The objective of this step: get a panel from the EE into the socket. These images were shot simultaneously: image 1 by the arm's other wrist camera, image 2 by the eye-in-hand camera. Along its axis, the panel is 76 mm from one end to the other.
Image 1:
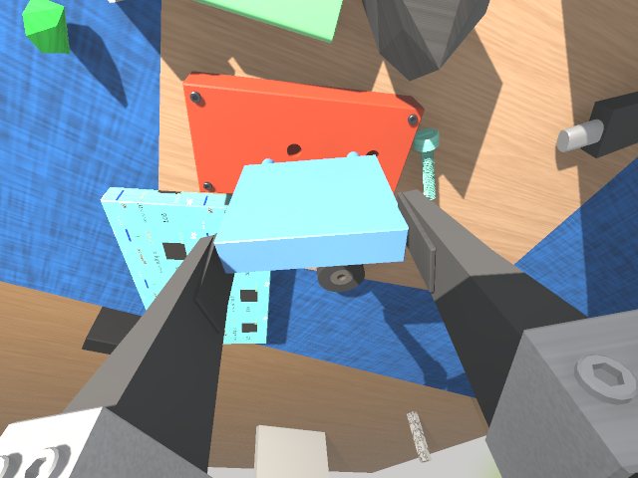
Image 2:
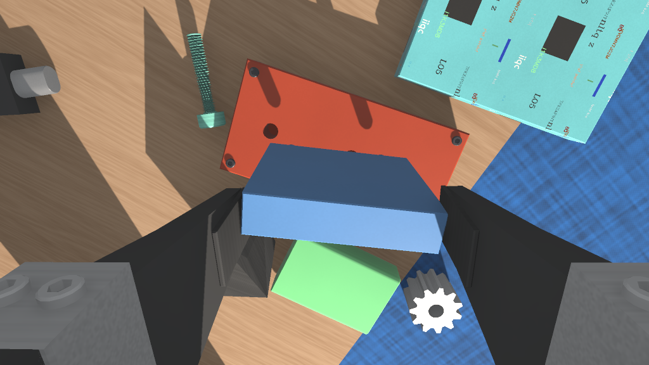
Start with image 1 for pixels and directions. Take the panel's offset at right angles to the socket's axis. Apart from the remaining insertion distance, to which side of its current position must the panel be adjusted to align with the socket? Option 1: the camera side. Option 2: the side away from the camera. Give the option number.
2
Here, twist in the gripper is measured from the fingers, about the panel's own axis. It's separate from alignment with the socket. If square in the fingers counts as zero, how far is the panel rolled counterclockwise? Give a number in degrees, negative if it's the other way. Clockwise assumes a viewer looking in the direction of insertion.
-8
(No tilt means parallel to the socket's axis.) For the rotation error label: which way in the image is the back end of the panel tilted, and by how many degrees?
Left, 3°
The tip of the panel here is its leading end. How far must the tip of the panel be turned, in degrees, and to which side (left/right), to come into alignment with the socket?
3 degrees, left
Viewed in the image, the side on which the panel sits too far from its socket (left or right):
Left
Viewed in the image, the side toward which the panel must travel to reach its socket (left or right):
Right
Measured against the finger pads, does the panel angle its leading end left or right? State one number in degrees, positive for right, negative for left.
+3
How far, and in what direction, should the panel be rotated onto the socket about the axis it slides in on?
11 degrees clockwise
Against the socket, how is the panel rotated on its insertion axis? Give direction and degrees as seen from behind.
Anticlockwise 11°
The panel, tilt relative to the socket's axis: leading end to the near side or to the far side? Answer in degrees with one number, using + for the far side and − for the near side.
+5
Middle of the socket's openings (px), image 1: [334, 153]
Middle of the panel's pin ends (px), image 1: [310, 161]
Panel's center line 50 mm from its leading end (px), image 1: [311, 211]
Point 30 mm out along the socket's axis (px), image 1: [341, 181]
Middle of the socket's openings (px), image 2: [310, 144]
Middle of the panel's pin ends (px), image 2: [335, 156]
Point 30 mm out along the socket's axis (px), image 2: [305, 155]
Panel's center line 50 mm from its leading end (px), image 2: [340, 192]
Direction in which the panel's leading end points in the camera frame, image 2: [0.00, -0.35, 0.94]
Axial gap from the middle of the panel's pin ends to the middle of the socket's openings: 10.2 mm
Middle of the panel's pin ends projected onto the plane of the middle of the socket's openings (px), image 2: [336, 152]
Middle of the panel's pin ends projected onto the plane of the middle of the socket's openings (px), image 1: [309, 152]
